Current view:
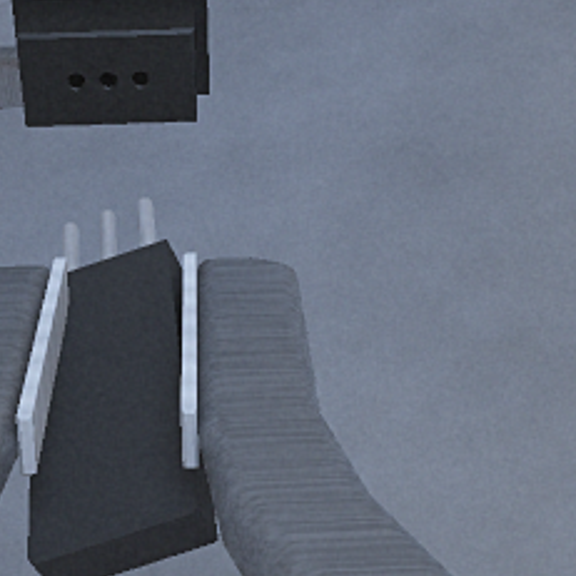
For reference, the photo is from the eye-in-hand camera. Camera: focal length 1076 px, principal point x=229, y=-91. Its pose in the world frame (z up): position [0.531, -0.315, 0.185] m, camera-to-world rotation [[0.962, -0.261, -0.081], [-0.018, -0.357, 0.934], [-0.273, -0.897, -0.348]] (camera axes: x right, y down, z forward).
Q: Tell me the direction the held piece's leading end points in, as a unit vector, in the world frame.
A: [-0.07, 0.98, 0.18]
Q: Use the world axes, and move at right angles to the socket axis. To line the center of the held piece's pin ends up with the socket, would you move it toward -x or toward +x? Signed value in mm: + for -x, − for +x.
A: +1.8
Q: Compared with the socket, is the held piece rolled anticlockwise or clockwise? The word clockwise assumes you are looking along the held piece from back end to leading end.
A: anticlockwise
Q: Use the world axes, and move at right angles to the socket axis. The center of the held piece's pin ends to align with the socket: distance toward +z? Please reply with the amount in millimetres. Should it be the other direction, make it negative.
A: -0.9
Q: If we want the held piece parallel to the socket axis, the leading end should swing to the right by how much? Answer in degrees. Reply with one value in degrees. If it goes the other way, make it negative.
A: +6
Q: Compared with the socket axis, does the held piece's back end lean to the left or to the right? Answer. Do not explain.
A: right
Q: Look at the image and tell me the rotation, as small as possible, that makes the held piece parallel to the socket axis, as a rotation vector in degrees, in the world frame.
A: [-7, 0, -4]
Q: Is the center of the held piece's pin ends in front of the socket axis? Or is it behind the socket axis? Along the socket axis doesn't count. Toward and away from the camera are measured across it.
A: in front
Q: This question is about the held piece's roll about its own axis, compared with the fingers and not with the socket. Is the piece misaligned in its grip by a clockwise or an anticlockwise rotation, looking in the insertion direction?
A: Anticlockwise
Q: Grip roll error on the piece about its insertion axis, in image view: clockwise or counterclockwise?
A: counterclockwise
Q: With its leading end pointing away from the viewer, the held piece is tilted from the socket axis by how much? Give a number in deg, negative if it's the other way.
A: -5
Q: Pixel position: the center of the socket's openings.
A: x=108, y=81
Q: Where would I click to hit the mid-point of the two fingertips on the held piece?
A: x=126, y=279
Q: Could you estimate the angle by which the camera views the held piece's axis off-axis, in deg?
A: 46°
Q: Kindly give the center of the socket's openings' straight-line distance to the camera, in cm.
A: 11.9 cm
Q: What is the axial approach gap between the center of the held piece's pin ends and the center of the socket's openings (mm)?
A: 23.4 mm
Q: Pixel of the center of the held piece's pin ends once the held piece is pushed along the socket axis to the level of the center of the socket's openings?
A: x=121, y=70
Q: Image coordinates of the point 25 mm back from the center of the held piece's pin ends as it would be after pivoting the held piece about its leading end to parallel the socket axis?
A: x=82, y=467
